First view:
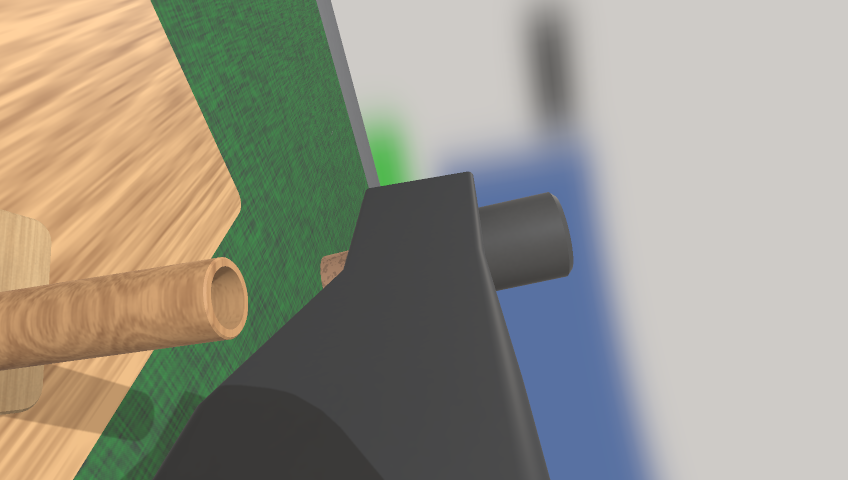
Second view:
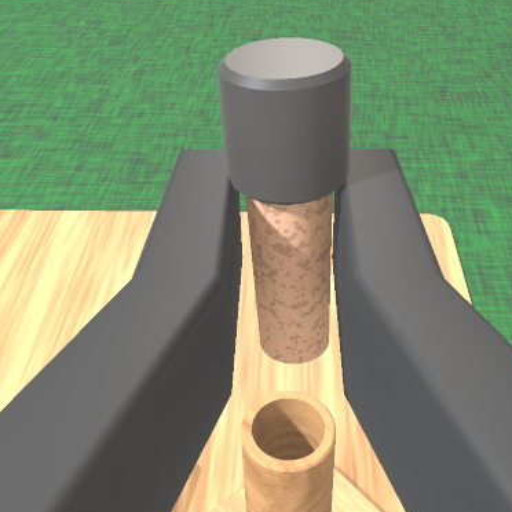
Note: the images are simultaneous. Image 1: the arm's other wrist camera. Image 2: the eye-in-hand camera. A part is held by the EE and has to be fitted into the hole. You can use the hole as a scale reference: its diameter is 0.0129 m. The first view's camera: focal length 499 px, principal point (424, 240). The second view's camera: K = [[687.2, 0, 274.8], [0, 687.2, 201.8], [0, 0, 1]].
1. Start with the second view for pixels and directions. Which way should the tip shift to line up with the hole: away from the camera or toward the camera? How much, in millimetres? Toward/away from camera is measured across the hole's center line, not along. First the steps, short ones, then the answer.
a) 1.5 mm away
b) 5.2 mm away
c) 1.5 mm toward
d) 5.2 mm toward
The second view: tip at (294, 338), hole at (288, 428)
The first view: tip at (330, 282), hole at (228, 297)
Let g be the gap along the axis, d the offset away from the second view's camera, and s the offset to the right in the second view
s ≈ 1.0 mm
In the second view it looks 13.5 mm out along the axis: 0.59 g + 0.8 d - 0.01 s = 13.5
In the first view it looks 19.2 mm out along the axis: 0.88 g + 0.38 d + 0.3 s = 19.2
Solving: g = 20.8 mm, d = 1.5 mm
Final answer: c

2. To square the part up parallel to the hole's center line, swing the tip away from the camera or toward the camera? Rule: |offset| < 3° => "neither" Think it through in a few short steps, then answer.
Tip at (294, 338)
30 mm back along its center line: (288, 175)
If it were straight, that would be at (295, 182)
The difference has a component of 7.8 px away from the camera
At about 4.06 px/mm, that's 7.8 / 4.06 = 1.9 mm
Its tail end leans asin(1.9 / 30) = 4° that way, so its tip points toward the camera
Final answer: Away

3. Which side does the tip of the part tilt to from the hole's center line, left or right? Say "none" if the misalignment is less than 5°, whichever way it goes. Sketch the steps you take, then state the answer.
Tip at (294, 338)
30 mm back along its center line: (288, 175)
If it were straight, that would be at (295, 182)
The difference has a component of 6.9 px left
At about 7.38 px/mm, that's 6.9 / 7.38 = 0.9 mm
Its tail end leans asin(0.9 / 30) = 2° that way, so its tip points right
Final answer: none
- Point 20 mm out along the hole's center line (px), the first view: (322, 283)
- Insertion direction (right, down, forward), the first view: [-0.98, 0.15, 0.12]
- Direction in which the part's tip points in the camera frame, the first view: [-0.97, 0.21, 0.09]
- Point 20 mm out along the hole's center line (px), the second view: (288, 349)
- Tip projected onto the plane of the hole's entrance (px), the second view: (294, 421)
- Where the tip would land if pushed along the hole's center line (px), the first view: (232, 297)
